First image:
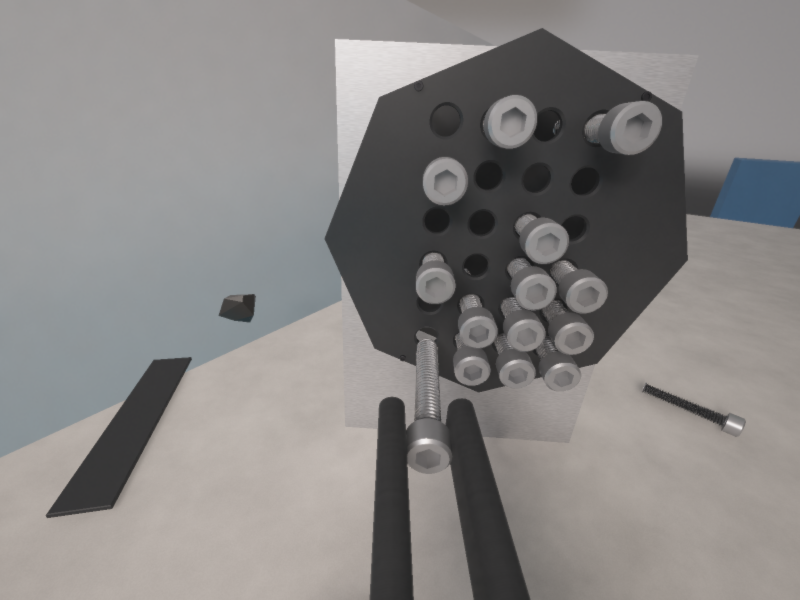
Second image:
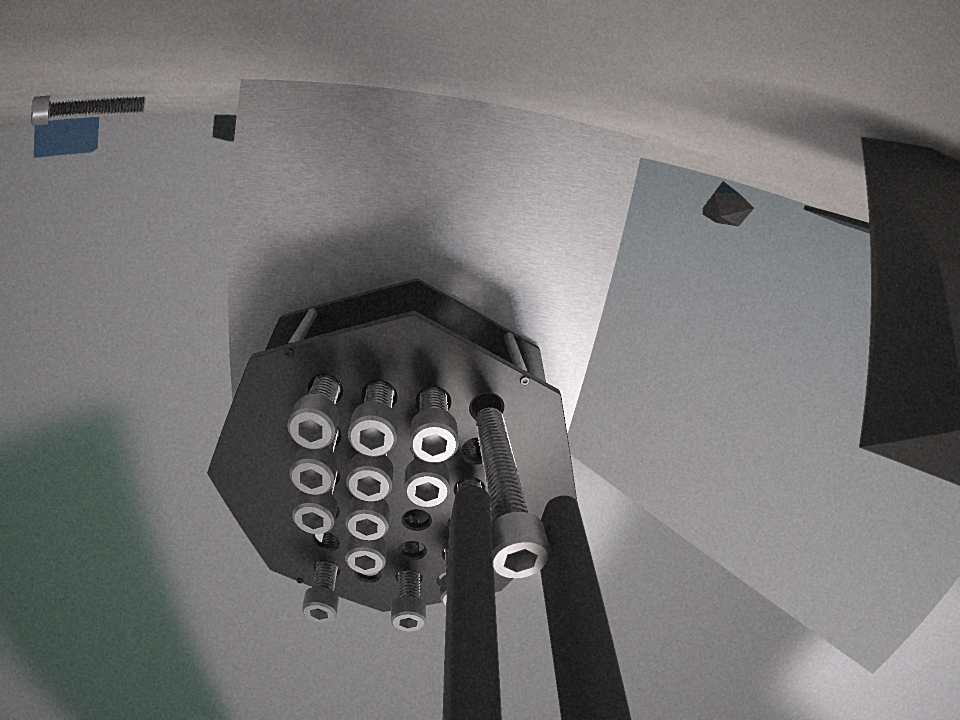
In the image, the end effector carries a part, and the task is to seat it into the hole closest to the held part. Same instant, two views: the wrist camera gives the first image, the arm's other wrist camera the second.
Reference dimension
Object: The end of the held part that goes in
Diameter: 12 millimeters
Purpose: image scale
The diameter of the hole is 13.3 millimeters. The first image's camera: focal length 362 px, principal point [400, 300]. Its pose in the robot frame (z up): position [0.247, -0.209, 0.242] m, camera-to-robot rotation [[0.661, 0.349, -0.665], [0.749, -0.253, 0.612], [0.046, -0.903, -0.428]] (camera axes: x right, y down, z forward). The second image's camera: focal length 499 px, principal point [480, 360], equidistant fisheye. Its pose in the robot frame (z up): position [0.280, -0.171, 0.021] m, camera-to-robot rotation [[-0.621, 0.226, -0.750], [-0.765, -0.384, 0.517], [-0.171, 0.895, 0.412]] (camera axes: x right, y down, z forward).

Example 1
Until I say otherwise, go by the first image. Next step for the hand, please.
It's lined up and straight, so guide it straight in.
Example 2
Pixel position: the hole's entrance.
[426, 337]
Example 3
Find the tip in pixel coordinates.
[427, 346]
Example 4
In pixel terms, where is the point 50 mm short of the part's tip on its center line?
[427, 406]
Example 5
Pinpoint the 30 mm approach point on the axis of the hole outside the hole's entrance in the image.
[427, 367]
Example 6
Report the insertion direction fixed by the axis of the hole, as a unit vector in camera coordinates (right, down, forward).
[0.05, -0.43, 0.90]
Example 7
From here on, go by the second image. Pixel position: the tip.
[489, 418]
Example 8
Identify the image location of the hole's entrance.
[486, 407]
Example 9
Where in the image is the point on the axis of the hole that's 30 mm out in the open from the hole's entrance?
[494, 447]
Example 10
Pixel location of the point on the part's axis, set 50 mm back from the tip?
[506, 497]
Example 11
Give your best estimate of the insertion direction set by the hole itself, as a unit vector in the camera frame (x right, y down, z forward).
[-0.09, -0.43, 0.90]
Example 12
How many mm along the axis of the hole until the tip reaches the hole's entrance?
9 mm
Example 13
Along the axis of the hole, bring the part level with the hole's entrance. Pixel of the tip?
[486, 407]
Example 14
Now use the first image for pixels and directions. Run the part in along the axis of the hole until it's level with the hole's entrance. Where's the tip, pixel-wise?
[426, 338]
